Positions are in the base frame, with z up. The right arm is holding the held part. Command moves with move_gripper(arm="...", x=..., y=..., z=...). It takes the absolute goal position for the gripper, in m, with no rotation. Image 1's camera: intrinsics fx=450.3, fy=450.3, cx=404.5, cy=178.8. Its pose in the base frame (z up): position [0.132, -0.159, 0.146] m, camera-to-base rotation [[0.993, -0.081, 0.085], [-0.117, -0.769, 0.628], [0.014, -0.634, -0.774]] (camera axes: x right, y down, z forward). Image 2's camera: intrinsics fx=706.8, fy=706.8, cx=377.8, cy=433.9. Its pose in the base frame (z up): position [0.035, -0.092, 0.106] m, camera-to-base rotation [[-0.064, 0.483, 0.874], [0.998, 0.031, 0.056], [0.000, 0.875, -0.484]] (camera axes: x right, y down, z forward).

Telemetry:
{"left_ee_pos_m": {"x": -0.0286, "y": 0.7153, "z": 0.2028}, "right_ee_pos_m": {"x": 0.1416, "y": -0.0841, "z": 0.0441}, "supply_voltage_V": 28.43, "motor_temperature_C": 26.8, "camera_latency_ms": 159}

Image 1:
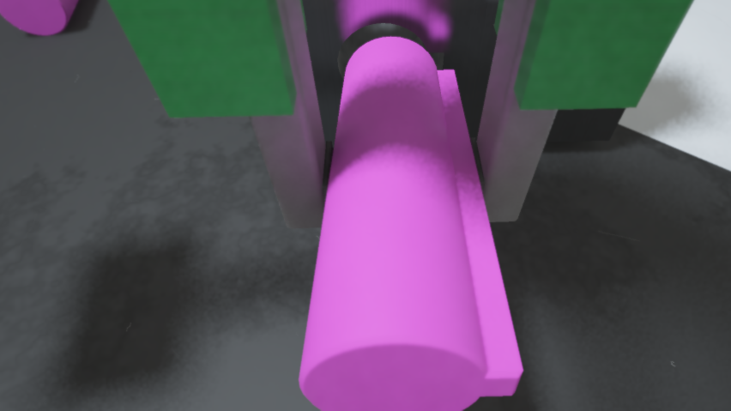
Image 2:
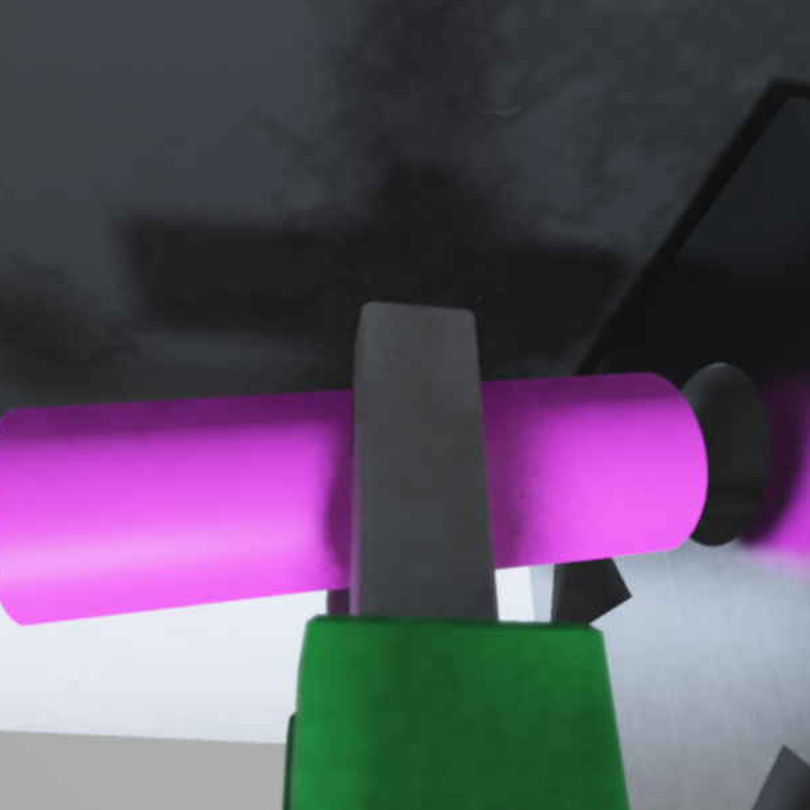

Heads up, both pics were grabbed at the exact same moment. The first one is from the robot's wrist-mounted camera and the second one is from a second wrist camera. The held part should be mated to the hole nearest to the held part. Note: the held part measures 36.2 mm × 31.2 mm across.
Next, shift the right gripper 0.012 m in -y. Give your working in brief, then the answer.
Now at {"x": 0.1416, "y": -0.0841, "z": 0.0441}
Move by {"x": 0.0000, "y": -0.0120, "z": 0.0000}
x: 0.1416 + 0.0000 = 0.1416
y: -0.0841 - 0.0120 = -0.0961
z: 0.0441 + 0.0000 = 0.0441
=> move_gripper(arm="right", x=0.1416, y=-0.0961, z=0.0441)

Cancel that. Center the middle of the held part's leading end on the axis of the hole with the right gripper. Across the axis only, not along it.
move_gripper(arm="right", x=0.1391, y=-0.0839, z=0.0435)
